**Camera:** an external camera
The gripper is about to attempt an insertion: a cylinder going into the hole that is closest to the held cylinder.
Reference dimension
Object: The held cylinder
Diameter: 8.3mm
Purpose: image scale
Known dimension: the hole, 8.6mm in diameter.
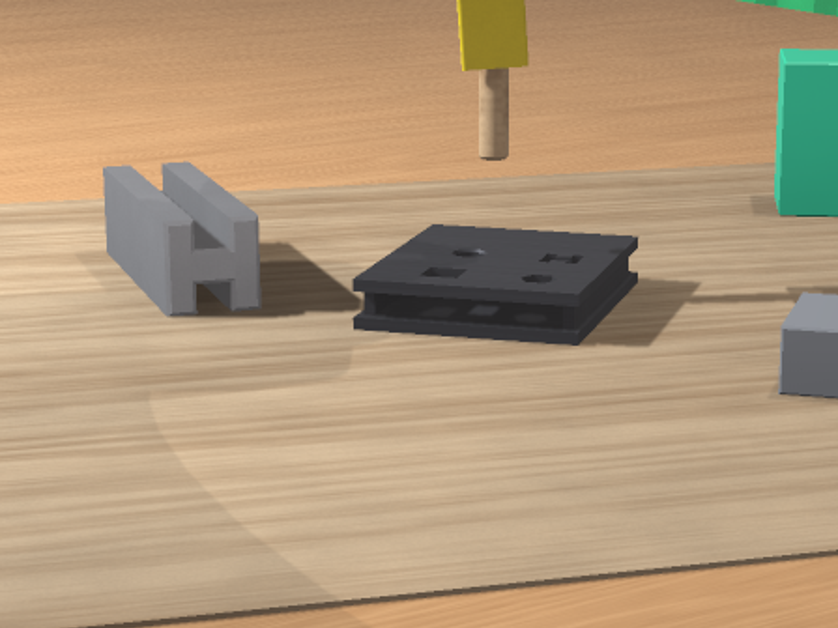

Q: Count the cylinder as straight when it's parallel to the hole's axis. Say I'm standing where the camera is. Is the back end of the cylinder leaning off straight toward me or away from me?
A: Away
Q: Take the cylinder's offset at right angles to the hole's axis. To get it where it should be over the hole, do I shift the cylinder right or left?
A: left
